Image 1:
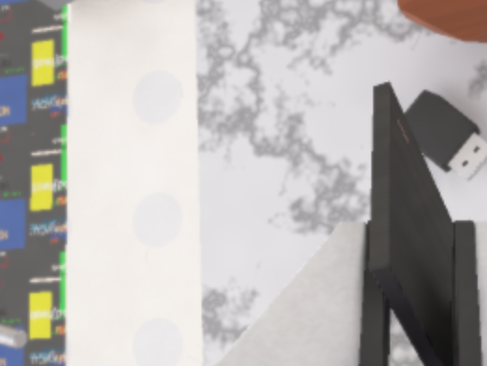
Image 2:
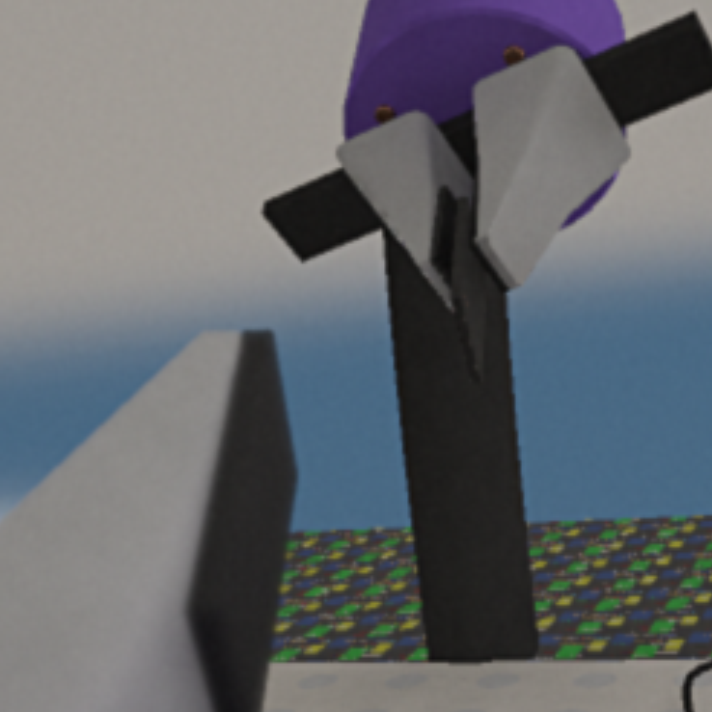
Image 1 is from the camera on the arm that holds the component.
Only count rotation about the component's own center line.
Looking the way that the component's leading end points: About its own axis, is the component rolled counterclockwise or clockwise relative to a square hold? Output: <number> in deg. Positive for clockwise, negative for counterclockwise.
-20
